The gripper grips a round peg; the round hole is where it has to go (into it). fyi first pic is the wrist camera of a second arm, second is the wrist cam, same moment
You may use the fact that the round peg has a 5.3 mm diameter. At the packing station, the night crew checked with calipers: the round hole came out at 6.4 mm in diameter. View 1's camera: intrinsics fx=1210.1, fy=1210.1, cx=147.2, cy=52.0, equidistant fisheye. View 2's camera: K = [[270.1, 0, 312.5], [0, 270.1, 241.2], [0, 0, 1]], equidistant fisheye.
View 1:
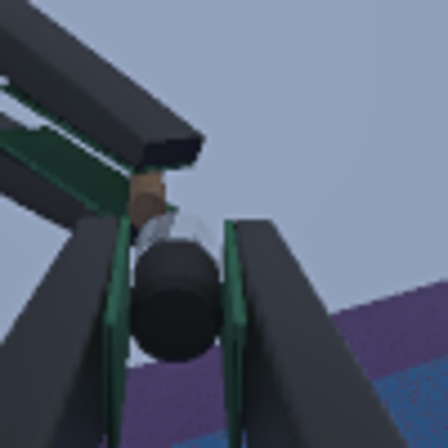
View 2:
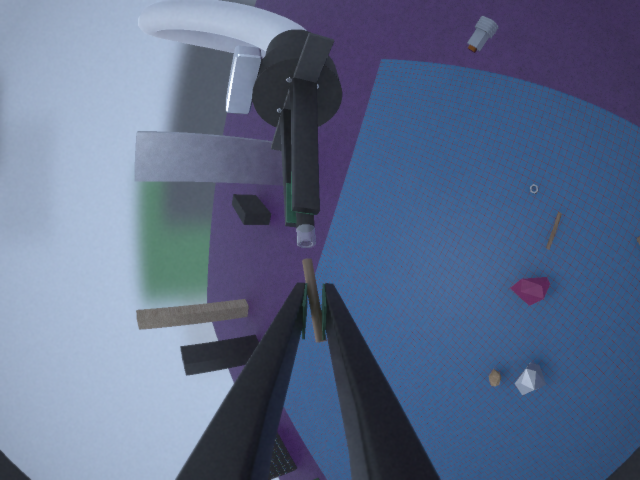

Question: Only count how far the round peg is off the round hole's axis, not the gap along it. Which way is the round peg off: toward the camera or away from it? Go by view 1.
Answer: Toward the camera, 1 mm.
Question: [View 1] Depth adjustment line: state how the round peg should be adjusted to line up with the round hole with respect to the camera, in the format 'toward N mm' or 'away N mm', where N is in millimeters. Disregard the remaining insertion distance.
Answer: away 1 mm
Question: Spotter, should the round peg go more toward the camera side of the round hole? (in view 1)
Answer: No
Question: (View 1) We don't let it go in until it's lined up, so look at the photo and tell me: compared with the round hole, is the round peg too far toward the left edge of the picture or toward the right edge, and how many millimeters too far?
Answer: Toward the left edge, 4 mm
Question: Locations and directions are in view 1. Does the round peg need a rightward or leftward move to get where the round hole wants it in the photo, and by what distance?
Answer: Rightward, 4 mm
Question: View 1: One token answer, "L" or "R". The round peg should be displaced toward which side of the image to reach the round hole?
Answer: R
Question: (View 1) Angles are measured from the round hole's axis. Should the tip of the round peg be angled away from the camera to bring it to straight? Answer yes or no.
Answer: yes
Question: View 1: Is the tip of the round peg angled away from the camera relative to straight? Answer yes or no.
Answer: no
